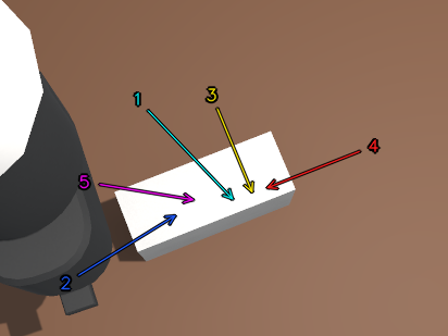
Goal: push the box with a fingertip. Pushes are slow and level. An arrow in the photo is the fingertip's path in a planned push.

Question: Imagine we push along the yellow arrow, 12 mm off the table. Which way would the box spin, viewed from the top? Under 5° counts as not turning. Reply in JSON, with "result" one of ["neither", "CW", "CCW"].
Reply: {"result": "CW"}
